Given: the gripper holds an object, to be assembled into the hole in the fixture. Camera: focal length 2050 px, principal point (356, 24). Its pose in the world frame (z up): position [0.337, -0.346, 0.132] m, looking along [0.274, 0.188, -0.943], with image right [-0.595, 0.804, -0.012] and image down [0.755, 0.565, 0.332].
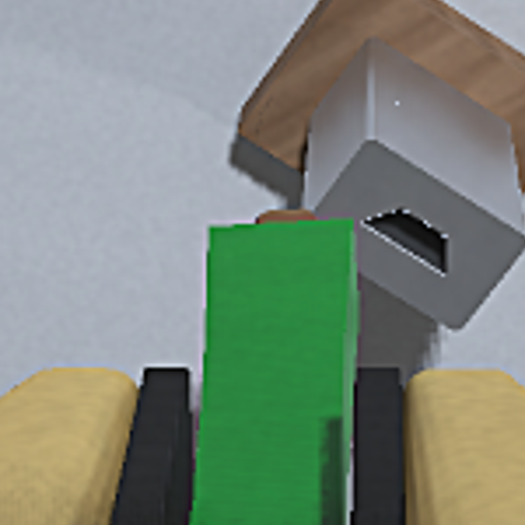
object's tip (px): (286, 218)
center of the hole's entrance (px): (414, 236)
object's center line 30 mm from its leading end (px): (271, 515)
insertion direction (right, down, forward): [0.01, -0.33, 0.94]
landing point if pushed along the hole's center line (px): (291, 179)

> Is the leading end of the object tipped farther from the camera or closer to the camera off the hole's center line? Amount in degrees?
0°

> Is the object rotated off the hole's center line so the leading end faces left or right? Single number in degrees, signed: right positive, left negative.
-1

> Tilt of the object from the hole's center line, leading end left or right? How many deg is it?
left, 1°

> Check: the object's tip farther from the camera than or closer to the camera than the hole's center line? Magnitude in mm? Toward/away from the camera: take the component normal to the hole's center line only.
closer, 3 mm

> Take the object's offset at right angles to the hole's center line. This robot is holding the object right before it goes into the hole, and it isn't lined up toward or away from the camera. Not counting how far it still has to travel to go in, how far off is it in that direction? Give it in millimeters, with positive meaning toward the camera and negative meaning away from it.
+3 mm

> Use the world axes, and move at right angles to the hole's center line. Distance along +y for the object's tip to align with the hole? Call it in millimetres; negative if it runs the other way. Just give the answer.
+8

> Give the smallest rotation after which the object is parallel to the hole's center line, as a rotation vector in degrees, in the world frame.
[1, 1, 0]

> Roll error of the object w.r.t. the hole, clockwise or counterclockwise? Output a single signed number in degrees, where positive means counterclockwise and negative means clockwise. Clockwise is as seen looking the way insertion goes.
+38

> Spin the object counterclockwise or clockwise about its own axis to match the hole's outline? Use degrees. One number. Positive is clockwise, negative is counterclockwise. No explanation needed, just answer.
+38
